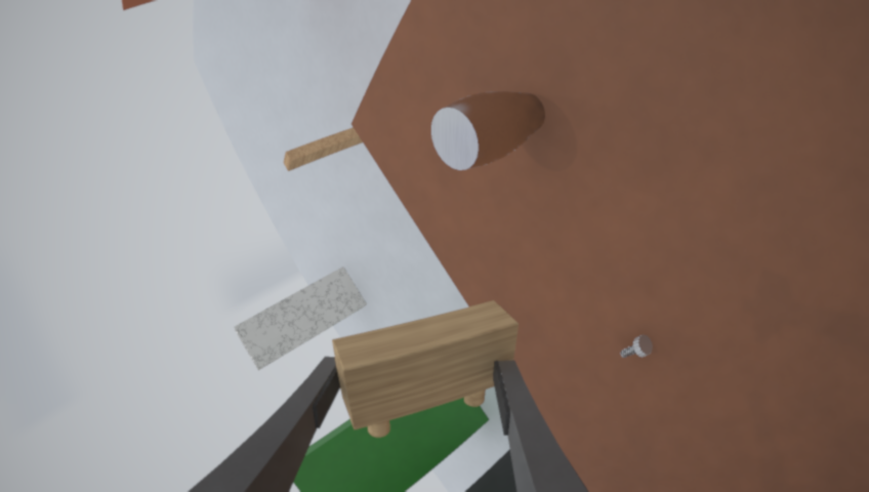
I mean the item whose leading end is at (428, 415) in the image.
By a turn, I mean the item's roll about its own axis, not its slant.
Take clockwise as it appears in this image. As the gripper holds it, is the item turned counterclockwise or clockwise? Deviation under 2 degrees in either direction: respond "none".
counterclockwise
